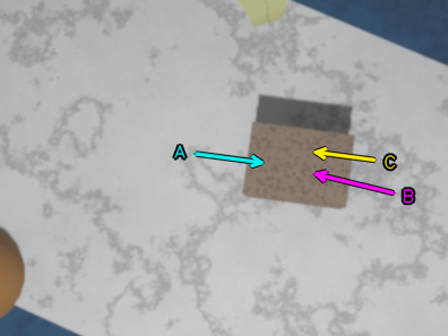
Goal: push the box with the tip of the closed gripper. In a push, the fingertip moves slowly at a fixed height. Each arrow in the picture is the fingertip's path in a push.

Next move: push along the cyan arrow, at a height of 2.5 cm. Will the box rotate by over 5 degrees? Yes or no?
No
